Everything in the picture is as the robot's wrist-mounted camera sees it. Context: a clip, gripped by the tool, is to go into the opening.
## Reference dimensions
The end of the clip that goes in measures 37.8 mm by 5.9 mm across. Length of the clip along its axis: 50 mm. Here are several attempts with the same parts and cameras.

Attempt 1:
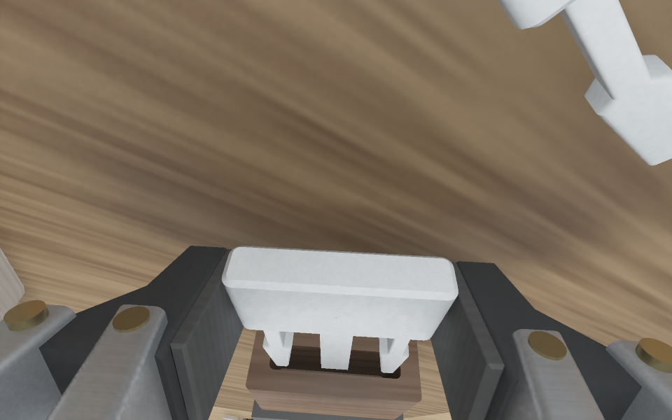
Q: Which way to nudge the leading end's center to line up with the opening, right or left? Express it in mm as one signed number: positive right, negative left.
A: 0.4

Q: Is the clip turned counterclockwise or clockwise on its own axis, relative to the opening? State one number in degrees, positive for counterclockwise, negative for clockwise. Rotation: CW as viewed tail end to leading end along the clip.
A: 0

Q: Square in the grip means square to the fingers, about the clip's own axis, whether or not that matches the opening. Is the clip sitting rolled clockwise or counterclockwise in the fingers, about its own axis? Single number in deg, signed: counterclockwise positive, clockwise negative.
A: 0

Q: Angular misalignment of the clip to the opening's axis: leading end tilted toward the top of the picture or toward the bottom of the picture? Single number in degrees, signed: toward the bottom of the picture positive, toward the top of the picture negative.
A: 2
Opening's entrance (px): (335, 361)
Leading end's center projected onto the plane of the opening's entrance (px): (334, 362)
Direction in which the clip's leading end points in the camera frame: [-0.02, 0.65, 0.76]

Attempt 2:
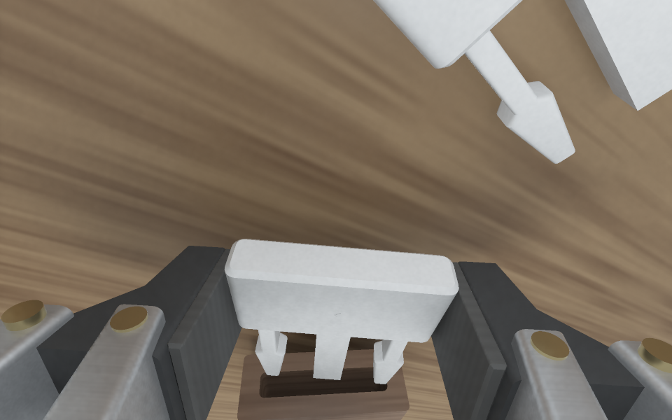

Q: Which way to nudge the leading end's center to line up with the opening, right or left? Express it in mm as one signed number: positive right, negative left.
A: -0.5

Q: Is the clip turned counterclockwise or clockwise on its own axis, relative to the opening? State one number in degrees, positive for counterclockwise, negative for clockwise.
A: -7

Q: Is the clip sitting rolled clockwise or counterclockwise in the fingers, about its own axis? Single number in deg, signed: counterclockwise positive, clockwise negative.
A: 0

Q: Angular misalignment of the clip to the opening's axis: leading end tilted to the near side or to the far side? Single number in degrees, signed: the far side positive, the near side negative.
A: 0
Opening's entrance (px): (324, 381)
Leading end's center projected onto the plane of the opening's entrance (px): (325, 383)
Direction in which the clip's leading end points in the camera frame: [-0.08, 0.71, 0.70]

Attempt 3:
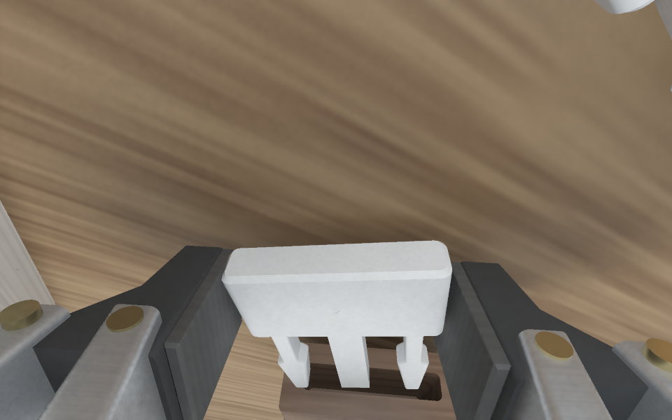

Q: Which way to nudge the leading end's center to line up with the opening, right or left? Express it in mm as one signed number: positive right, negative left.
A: 4.7

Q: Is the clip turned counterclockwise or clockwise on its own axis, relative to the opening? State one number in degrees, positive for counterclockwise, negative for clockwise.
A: 1

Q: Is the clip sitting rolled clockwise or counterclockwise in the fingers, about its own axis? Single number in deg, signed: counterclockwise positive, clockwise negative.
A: -1

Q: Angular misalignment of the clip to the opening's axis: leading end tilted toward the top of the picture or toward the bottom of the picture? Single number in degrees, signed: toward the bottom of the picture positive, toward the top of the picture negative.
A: 9
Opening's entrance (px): (371, 381)
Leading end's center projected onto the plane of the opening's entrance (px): (355, 380)
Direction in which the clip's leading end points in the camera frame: [0.13, 0.75, 0.65]

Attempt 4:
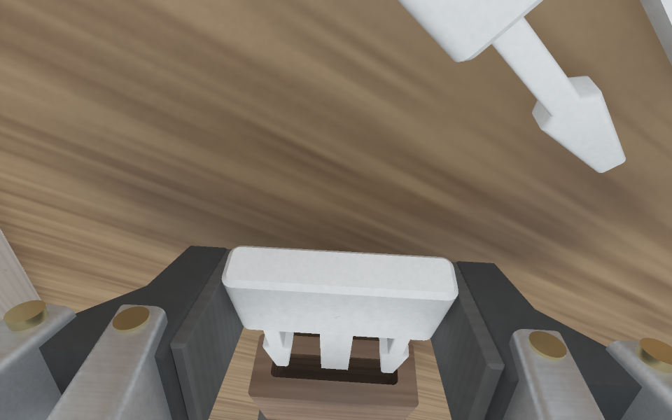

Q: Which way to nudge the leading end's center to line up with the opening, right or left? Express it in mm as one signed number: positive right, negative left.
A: 0.0

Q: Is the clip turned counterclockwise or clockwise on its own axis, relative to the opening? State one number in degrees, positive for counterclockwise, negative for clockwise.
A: 0

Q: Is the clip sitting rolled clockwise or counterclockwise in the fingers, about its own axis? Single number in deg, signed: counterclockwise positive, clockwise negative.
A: 0

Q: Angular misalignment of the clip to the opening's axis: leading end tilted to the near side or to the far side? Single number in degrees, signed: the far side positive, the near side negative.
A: 0
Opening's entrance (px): (334, 368)
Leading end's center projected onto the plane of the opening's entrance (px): (334, 368)
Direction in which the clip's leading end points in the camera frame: [-0.02, 0.65, 0.76]

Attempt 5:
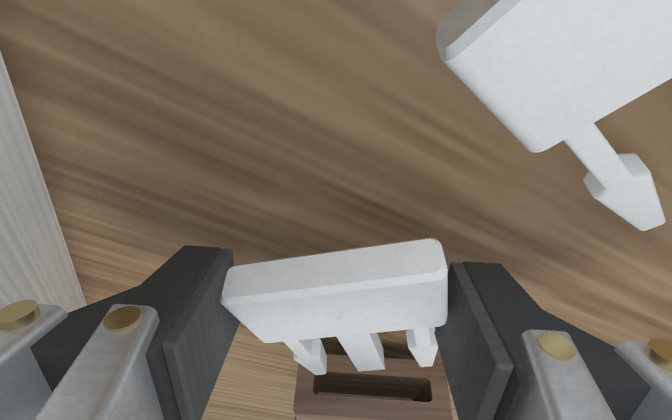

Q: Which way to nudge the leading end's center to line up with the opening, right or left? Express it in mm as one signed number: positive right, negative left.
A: 2.3

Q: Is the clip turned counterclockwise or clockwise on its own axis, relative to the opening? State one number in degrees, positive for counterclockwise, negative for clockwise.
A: 3

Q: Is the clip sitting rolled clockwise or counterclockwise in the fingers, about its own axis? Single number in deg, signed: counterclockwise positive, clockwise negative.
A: 3

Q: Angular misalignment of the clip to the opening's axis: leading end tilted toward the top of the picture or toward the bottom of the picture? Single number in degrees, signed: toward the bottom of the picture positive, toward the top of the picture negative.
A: 1
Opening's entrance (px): (372, 386)
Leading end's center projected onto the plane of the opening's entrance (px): (364, 380)
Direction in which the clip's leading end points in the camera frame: [0.24, 0.65, 0.72]

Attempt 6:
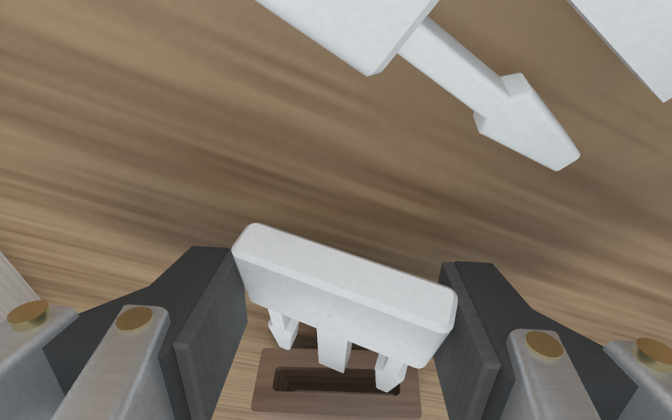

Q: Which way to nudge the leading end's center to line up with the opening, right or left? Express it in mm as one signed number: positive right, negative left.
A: -1.7

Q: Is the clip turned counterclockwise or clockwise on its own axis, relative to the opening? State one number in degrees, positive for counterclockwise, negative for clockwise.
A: -18

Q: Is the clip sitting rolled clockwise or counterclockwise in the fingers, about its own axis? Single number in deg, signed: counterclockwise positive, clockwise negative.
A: -18

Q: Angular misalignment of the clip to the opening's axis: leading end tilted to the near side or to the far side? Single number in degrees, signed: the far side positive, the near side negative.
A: 3
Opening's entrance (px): (335, 380)
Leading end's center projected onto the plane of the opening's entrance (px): (338, 370)
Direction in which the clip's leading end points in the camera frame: [-0.02, 0.65, 0.76]

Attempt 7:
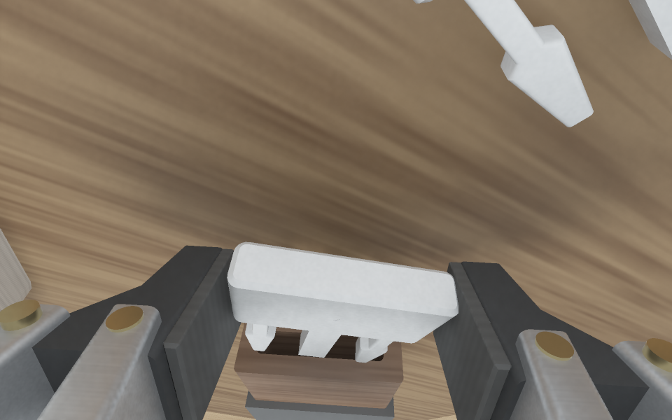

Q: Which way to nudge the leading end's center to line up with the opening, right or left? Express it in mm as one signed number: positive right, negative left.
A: 2.6

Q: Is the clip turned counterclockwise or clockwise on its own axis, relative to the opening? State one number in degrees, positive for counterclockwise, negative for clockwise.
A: 0

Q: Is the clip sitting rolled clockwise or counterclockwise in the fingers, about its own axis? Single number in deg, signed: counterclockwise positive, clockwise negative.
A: 0

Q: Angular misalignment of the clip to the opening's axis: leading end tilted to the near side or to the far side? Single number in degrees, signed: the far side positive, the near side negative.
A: 6
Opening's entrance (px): (320, 345)
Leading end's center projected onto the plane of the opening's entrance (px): (312, 352)
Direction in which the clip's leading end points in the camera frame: [-0.19, 0.57, 0.80]

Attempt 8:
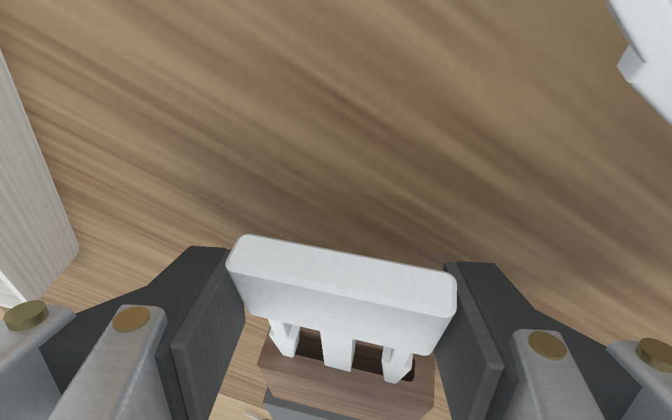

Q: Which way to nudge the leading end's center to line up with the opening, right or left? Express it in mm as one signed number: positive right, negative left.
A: 2.2

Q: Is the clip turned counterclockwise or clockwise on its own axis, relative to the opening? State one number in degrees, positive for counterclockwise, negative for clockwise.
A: -1

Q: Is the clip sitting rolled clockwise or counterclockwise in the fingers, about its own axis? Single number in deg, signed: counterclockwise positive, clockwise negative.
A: -11

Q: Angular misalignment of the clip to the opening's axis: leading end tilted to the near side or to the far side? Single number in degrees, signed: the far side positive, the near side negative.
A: 0
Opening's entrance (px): (348, 353)
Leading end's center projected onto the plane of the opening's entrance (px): (339, 359)
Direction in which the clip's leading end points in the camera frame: [0.02, 0.65, 0.76]
